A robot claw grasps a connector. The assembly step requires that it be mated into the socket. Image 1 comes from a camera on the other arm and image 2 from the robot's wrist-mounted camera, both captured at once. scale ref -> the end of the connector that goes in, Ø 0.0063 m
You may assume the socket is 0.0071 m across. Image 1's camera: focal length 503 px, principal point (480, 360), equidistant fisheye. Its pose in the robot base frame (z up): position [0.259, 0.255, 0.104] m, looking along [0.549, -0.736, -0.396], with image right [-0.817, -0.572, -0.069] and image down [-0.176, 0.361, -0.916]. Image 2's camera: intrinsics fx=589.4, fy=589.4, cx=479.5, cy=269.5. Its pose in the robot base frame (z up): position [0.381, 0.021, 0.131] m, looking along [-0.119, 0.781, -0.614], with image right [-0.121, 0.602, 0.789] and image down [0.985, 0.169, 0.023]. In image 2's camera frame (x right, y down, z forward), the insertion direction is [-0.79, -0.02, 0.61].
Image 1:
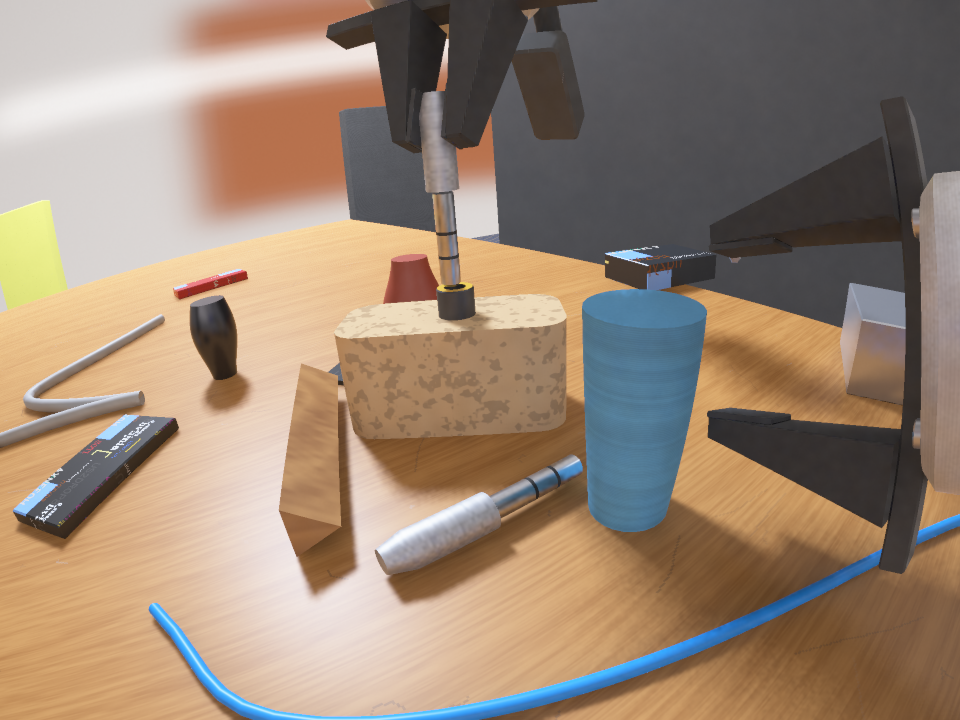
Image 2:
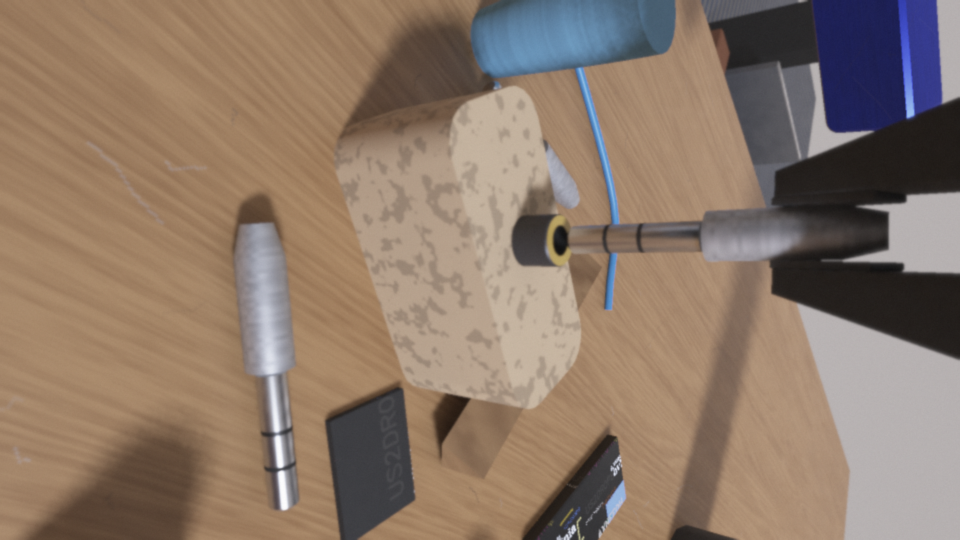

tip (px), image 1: (451, 284)
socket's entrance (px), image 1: (454, 286)
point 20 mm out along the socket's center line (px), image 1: (449, 224)
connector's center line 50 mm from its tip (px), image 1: (436, 123)
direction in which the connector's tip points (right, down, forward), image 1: [0.07, 0.90, 0.44]
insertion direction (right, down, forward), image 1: [0.07, 0.92, 0.40]
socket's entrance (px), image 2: (560, 240)
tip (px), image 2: (570, 240)
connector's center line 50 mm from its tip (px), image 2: (824, 232)
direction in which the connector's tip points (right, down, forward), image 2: [-0.82, 0.00, 0.58]
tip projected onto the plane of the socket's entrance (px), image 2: (565, 240)
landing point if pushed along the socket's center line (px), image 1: (451, 289)

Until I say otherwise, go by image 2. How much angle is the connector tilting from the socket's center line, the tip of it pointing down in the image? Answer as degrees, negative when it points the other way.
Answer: 1.0

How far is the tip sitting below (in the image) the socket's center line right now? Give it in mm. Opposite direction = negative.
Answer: -0.1

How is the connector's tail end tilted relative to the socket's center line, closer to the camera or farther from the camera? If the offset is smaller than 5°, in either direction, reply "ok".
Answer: ok

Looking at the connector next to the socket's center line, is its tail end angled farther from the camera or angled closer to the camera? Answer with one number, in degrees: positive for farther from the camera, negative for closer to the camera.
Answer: 2.6

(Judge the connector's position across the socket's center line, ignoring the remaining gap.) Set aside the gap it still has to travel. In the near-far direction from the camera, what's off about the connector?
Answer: It's too far from the camera.

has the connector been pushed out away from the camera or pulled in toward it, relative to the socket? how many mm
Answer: pushed out away from the camera, 2.5 mm
